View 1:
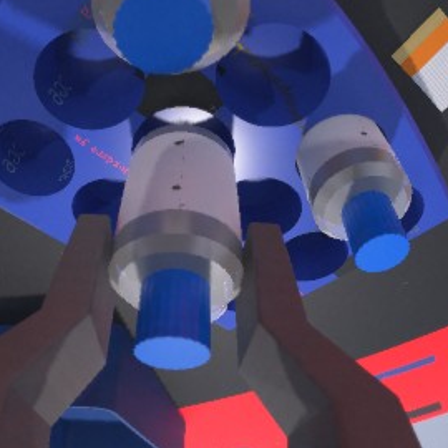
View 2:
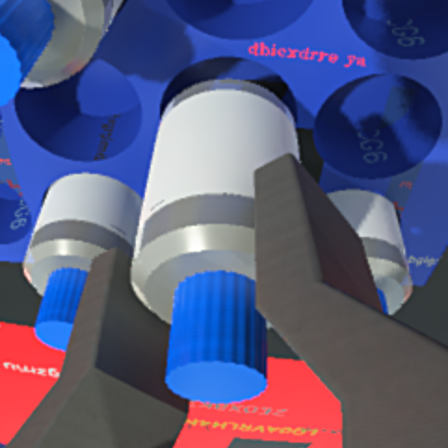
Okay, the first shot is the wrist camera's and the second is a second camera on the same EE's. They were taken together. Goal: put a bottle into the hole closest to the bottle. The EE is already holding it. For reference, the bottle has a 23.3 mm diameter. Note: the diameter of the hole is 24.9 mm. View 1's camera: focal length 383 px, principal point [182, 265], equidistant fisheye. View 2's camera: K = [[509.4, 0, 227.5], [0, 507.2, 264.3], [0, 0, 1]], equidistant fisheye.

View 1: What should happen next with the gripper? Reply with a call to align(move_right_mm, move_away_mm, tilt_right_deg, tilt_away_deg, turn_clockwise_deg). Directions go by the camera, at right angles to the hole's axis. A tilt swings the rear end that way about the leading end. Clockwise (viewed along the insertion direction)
align(0.0, 0.0, 0, 0, 0)
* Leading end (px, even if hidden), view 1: [182, 162]
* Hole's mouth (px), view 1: [183, 152]
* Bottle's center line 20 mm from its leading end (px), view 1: [179, 224]
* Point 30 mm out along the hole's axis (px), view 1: [178, 247]
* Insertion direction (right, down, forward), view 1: [0.03, -0.78, 0.62]
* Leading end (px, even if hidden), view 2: [227, 130]
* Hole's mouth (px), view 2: [228, 116]
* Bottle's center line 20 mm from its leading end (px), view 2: [224, 212]
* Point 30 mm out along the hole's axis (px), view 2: [221, 241]
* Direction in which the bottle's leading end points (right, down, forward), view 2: [0.03, -0.78, 0.62]
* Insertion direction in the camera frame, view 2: [0.03, -0.78, 0.62]
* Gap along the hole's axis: 4.2 mm
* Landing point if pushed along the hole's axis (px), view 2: [228, 116]
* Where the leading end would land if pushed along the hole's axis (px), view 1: [183, 152]
